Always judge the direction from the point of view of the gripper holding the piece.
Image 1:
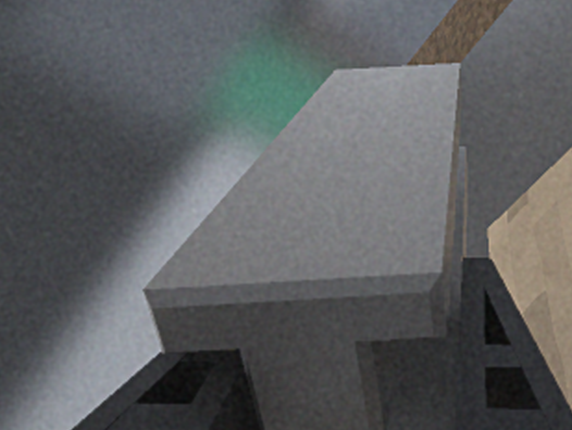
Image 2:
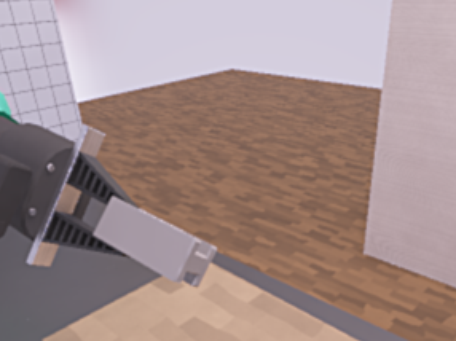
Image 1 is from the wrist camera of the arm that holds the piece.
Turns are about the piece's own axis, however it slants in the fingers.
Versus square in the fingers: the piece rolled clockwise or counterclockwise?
counterclockwise
